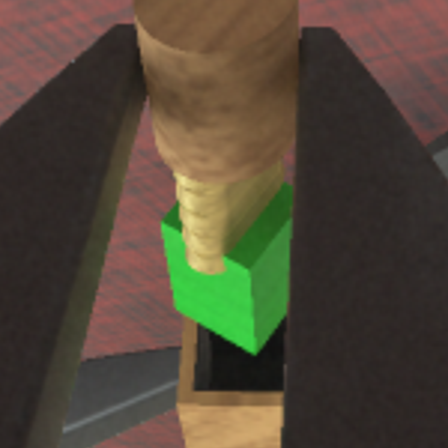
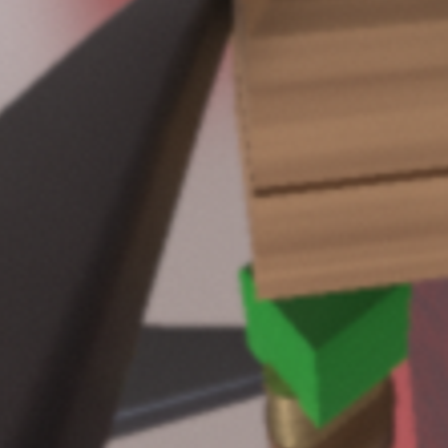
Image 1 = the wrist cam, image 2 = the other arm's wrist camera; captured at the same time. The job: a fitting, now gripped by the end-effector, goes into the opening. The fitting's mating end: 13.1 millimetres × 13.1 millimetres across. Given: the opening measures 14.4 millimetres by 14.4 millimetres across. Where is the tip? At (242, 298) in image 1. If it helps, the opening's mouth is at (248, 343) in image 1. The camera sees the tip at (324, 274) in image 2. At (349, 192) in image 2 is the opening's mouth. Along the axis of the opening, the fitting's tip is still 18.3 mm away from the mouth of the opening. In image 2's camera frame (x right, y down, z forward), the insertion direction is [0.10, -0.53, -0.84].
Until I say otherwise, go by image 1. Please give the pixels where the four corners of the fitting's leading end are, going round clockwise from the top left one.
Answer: (231, 246), (305, 286), (255, 354), (179, 311)
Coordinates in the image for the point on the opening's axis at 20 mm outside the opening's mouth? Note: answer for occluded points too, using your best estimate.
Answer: (242, 279)
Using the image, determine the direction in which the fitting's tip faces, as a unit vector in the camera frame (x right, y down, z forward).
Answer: [-0.01, 0.61, 0.79]
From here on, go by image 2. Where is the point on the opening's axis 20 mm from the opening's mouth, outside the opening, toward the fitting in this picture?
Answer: (343, 280)
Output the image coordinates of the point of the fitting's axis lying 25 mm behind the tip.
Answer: (328, 363)
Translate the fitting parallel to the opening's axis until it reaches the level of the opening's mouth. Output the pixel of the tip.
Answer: (328, 193)
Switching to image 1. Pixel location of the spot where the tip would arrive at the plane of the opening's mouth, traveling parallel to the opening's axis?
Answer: (248, 356)
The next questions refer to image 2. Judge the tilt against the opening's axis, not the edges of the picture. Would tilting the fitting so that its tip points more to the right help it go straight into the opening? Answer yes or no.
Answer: yes
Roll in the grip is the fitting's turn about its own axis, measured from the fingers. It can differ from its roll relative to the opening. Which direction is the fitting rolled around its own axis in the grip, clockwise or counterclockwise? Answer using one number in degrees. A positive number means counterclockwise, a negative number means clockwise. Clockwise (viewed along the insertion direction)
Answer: -31
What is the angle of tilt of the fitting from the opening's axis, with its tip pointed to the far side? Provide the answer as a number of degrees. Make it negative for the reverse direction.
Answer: 0
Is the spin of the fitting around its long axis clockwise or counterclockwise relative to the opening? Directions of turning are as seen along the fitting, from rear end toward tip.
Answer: Clockwise
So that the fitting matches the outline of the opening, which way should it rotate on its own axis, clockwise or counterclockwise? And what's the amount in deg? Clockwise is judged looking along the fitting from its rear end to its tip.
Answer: 31 deg counterclockwise
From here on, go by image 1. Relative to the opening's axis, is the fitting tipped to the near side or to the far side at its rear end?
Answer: Far side
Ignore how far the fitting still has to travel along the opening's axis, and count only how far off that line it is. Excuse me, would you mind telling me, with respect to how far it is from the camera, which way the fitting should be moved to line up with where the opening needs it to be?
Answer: Farther from the camera
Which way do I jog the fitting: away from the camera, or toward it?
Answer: away
